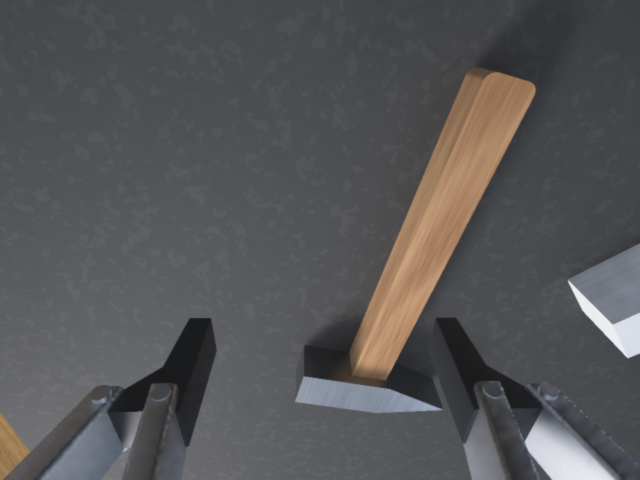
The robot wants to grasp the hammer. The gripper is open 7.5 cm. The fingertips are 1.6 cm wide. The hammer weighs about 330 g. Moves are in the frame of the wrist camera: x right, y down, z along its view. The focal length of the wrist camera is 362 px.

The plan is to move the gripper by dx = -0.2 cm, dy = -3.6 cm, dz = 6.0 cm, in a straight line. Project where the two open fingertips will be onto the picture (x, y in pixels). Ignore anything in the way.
(245, 233) and (392, 234)

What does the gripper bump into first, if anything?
The hammer

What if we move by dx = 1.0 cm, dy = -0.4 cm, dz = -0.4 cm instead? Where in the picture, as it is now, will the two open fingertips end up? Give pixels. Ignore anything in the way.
(240, 326) and (465, 326)

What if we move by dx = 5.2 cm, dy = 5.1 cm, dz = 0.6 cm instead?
(363, 474) and (568, 471)

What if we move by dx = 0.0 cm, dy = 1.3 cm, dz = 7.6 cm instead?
(254, 322) and (389, 322)

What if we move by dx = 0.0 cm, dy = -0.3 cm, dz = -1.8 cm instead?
(196, 342) and (450, 341)
